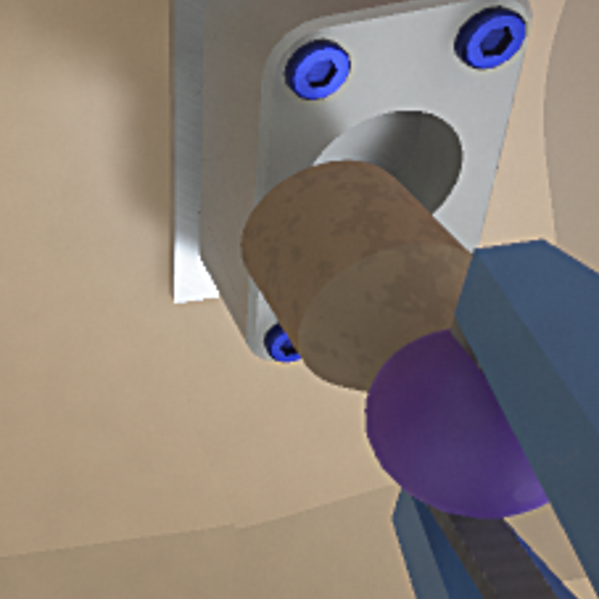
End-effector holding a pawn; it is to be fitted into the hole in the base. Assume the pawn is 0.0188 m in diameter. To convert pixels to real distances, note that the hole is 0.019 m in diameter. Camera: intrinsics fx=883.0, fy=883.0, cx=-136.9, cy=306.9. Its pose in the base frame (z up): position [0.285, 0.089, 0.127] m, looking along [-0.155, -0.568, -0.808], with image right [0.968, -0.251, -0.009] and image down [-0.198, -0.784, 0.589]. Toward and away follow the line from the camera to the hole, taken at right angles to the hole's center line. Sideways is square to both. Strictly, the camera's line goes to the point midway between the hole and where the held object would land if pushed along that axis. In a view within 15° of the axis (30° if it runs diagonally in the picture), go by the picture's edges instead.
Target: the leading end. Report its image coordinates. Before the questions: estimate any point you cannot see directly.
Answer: (320, 229)
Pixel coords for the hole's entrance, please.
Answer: (381, 181)
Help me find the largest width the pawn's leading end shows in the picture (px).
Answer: 164 px
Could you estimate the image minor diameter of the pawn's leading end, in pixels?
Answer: 115 px
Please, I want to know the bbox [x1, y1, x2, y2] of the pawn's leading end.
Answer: [243, 162, 399, 289]
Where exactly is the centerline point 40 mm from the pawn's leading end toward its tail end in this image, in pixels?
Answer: (516, 477)
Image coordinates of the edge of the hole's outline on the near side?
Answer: (341, 134)
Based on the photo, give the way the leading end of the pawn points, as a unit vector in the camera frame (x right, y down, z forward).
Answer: [0.01, -0.59, 0.81]
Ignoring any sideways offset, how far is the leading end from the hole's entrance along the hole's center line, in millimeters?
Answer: 8.4 mm
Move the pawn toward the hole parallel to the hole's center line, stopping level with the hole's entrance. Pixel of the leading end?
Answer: (293, 195)
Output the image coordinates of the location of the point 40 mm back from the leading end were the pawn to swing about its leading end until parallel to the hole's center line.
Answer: (516, 477)
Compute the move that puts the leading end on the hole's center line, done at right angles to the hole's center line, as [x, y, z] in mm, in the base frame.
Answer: [10.7, -0.7, 0.0]
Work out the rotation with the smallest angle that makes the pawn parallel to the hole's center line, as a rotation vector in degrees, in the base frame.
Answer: [0, 0, 0]
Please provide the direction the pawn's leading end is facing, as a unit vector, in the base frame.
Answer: [0.00, 0.00, -1.00]
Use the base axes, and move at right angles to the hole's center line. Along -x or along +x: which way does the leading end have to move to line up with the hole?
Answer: +x
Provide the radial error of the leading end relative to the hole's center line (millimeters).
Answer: 10.7 mm
